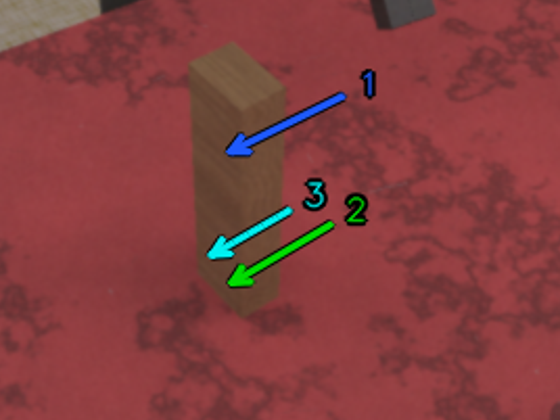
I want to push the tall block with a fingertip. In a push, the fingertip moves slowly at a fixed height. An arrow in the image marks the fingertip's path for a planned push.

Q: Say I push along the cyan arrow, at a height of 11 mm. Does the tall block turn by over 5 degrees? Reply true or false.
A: true

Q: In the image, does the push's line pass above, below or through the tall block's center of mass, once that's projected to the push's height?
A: Above it

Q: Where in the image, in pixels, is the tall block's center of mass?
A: (237, 189)

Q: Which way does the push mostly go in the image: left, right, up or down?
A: left

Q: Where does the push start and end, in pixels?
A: From (288, 210) to (212, 254)
